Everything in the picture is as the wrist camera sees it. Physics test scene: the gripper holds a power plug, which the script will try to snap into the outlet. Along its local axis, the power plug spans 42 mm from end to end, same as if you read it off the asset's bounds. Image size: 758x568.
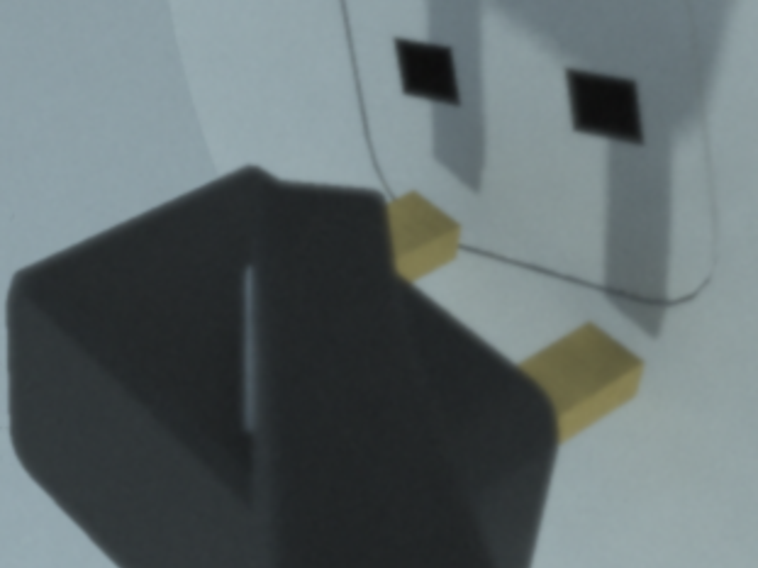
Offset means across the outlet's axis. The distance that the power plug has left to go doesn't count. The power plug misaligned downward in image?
Yes

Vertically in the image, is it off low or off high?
Low

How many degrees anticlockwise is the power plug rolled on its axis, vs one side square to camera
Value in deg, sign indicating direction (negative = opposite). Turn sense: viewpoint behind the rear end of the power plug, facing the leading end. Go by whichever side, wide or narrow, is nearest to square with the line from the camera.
35

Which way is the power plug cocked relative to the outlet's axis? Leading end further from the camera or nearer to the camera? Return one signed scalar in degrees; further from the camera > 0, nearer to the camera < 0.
1

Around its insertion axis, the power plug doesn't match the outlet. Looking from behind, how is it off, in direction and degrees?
Clockwise by 23°

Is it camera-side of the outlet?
No.

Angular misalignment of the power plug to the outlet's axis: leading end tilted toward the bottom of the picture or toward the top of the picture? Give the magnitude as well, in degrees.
1 degree up

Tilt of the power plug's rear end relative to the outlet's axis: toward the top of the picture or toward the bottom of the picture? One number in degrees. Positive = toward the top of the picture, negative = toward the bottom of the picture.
-1

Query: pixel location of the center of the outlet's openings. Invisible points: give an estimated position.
(510, 87)

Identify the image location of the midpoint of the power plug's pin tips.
(524, 286)

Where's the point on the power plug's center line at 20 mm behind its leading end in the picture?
(358, 380)

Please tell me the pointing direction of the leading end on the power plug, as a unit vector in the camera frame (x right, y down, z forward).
[0.75, -0.36, 0.56]

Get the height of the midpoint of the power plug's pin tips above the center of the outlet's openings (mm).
2.5

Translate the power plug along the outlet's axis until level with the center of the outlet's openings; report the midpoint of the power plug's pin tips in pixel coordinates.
(544, 275)
